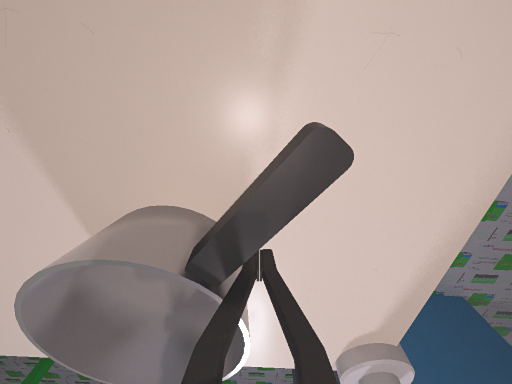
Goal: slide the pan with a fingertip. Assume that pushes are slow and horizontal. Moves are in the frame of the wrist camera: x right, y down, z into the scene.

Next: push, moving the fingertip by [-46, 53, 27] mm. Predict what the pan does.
It slides, and turns clockwise by about 30° (seen from above).

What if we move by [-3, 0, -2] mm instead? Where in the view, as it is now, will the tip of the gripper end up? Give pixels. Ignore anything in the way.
[255, 255]
